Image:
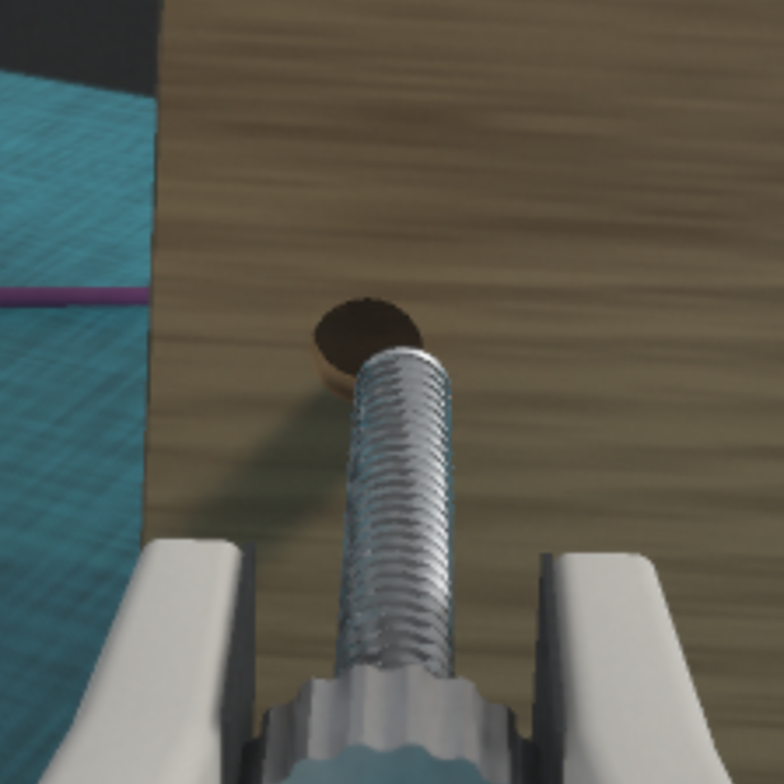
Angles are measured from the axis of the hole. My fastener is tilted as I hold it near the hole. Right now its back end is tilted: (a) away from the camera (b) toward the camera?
a
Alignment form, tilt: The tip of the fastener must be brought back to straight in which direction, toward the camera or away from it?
The tip must be brought back 8° away from the camera.
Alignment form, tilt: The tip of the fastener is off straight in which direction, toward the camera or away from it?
The tip is off straight by 8° toward the camera.
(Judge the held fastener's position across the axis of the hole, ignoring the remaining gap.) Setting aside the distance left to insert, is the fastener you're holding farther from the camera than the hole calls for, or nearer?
Farther
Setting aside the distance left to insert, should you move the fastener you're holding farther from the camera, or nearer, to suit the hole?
Nearer
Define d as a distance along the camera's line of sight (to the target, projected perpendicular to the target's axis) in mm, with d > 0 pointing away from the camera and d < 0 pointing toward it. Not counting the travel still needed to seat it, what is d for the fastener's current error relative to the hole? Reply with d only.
2
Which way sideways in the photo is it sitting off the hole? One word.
right
